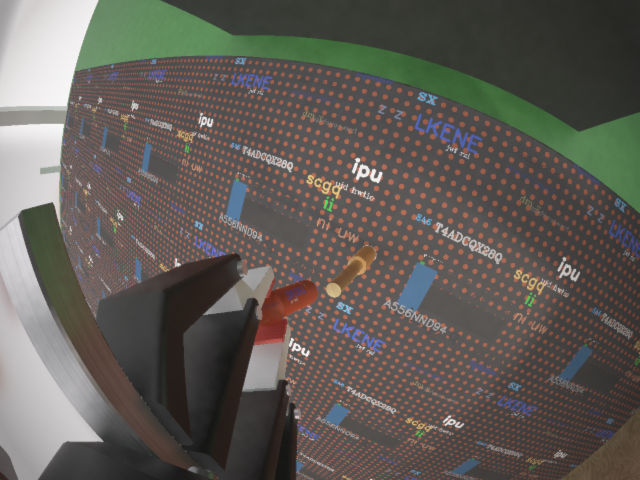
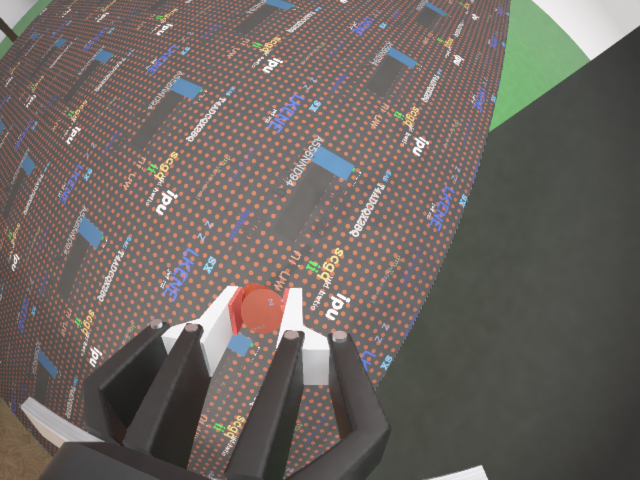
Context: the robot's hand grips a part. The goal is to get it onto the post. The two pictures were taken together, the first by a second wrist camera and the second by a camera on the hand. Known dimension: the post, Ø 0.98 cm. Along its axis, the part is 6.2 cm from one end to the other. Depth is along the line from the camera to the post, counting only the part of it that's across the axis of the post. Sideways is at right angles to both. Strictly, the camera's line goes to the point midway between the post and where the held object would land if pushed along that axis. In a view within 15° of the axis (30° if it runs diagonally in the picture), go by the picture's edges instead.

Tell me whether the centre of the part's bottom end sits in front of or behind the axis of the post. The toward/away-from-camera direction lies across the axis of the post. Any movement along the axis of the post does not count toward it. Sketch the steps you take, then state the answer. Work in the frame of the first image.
Leading end at [306, 292], post at [333, 290]
Gap along the axis ≈ 11.4 mm
Pushed straight on, it lands at [314, 285]
Its miss has a component of 10.4 px away from the viewer
Scale that way ≈ 1.35 px/mm
Offset = 10.4 / 1.35 = 7.7 mm
Answer: Behind
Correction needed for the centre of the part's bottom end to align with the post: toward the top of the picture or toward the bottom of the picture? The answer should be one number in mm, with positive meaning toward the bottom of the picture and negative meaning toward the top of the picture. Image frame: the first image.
+10.3
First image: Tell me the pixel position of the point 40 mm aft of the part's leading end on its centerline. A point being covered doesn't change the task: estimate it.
[268, 307]
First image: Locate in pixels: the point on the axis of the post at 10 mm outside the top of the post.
[327, 296]
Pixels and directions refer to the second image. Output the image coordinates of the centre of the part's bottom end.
[253, 295]
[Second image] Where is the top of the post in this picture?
[251, 311]
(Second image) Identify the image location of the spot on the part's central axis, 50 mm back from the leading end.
[260, 307]
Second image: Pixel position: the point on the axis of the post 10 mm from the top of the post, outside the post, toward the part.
[249, 314]
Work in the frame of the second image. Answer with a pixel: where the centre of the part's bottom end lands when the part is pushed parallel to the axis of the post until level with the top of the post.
[255, 293]
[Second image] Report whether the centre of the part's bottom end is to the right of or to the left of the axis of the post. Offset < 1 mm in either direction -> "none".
Right
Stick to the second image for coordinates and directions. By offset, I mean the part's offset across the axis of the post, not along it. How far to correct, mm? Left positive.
3.4 mm
